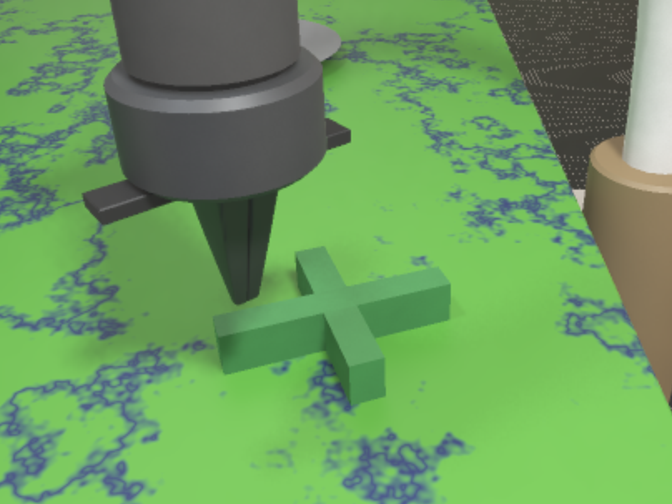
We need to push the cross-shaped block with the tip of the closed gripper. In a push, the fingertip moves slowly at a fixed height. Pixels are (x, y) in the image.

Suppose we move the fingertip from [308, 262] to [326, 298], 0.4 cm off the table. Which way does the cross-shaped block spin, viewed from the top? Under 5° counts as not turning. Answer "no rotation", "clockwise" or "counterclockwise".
no rotation

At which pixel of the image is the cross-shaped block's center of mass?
[336, 318]

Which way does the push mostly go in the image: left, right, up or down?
down
